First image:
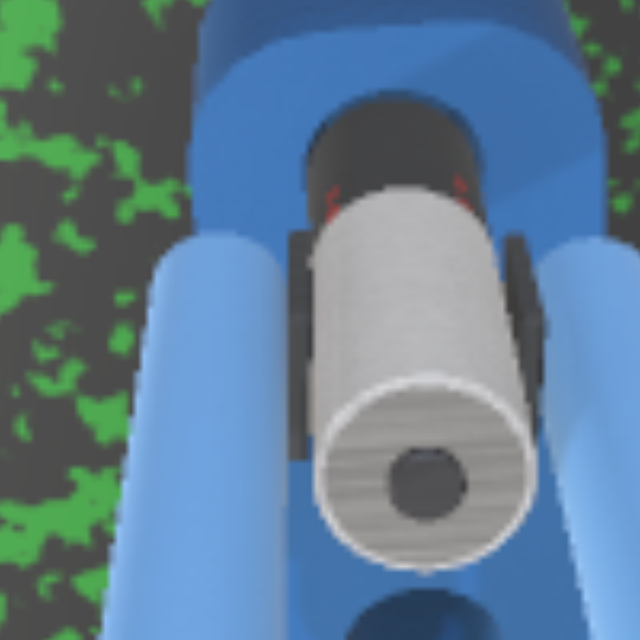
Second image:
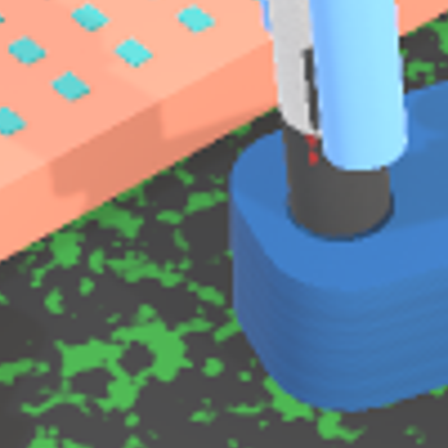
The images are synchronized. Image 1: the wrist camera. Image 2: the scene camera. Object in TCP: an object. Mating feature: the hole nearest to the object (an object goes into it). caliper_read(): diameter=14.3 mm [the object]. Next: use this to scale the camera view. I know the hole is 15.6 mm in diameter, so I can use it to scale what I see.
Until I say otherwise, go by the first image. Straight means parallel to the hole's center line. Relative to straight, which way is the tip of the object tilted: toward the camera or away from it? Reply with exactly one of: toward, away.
away
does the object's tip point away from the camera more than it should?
yes
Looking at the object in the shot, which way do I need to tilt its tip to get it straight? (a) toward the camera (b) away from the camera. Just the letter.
a
